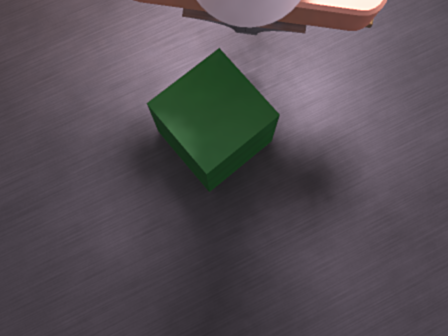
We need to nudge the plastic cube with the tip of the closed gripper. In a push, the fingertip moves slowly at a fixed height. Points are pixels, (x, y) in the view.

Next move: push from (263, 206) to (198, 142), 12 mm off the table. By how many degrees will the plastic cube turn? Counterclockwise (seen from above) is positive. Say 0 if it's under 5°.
-46
